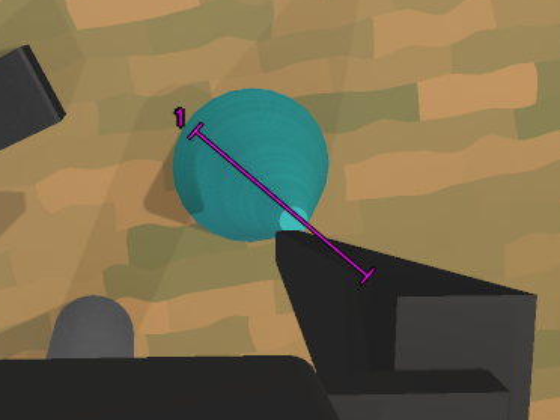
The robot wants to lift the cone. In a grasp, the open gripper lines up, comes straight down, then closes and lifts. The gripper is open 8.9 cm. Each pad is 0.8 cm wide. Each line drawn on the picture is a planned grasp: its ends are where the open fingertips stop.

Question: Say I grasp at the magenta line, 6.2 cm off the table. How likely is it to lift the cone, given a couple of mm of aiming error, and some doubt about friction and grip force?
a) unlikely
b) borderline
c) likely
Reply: c
